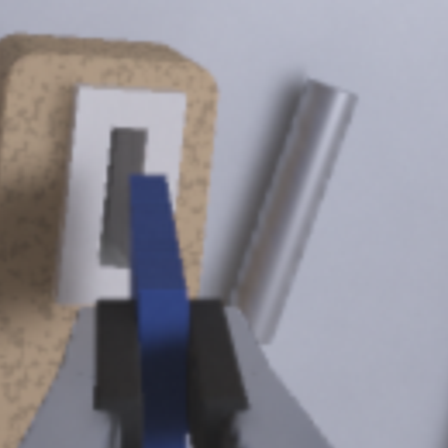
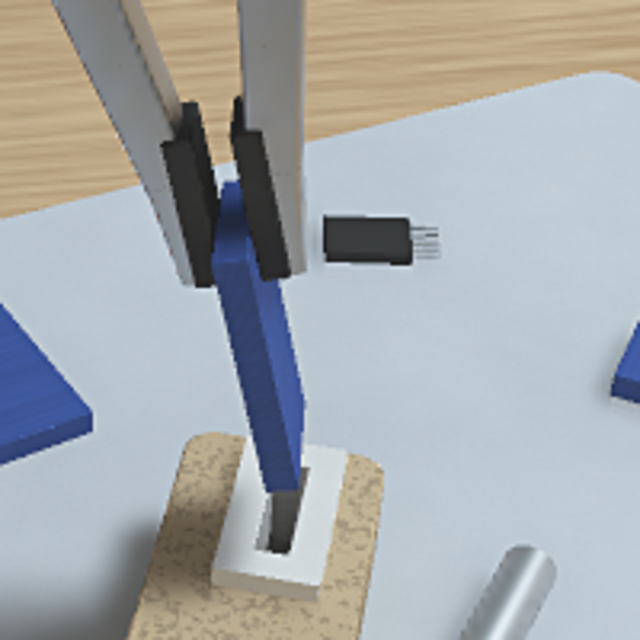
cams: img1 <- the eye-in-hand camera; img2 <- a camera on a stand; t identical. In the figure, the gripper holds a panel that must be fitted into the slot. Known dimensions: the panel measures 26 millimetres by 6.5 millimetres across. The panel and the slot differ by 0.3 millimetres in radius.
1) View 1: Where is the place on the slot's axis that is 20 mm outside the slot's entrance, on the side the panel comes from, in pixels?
(150, 231)
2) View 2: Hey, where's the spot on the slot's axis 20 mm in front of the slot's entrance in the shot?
(288, 434)
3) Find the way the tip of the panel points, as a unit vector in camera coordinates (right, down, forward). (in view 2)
[0.26, 0.77, 0.58]
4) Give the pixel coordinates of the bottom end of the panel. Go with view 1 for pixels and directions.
(147, 247)
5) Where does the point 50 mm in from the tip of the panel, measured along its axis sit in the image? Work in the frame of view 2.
(240, 245)
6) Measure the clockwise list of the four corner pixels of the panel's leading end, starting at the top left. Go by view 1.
(129, 173), (166, 173), (166, 321), (129, 321)
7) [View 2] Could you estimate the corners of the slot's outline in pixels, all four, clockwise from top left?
(275, 461), (309, 467), (289, 554), (253, 548)
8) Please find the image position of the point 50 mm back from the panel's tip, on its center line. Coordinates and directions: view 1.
(160, 370)
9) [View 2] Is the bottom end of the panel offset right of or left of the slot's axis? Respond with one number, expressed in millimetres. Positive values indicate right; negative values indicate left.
-0.3
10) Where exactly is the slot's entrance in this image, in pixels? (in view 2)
(282, 507)
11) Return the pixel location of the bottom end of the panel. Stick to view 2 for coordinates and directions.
(285, 447)
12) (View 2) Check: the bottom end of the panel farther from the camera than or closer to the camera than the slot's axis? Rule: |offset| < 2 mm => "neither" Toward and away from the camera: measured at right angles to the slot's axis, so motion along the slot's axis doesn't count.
Closer
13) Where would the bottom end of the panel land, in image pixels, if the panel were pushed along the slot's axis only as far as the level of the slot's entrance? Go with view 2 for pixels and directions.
(279, 517)
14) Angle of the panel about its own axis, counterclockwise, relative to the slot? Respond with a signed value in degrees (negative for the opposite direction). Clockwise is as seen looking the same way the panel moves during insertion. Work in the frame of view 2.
6
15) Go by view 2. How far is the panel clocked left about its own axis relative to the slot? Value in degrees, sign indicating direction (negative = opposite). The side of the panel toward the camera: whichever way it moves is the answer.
-6
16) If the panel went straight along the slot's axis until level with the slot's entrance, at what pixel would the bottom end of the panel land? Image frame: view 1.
(121, 214)
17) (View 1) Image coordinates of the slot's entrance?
(122, 198)
